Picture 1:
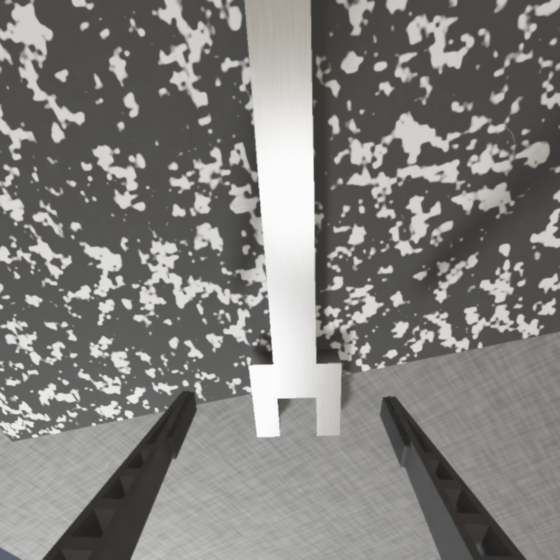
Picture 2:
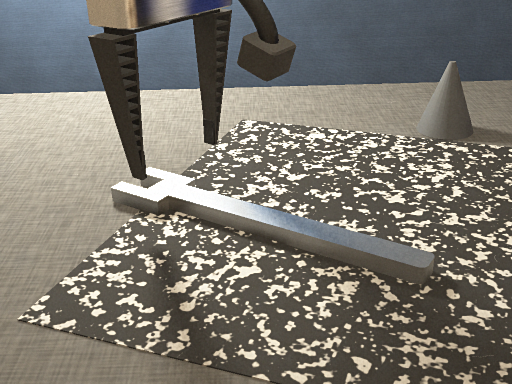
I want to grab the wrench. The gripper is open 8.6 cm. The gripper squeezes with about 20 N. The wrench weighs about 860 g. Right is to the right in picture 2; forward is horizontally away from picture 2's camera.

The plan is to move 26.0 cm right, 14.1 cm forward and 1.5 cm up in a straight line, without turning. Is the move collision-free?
No
